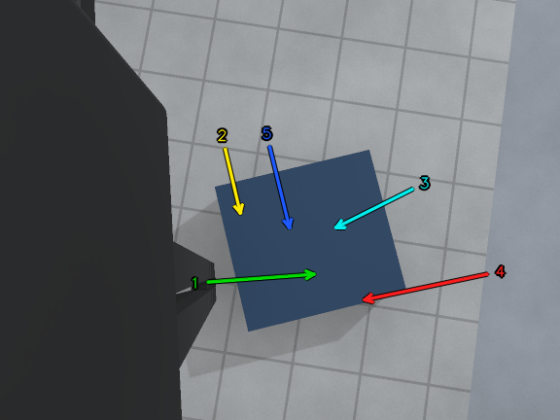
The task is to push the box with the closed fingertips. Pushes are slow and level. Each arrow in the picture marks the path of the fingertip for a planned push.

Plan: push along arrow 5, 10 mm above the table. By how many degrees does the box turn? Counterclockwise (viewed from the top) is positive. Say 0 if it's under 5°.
9
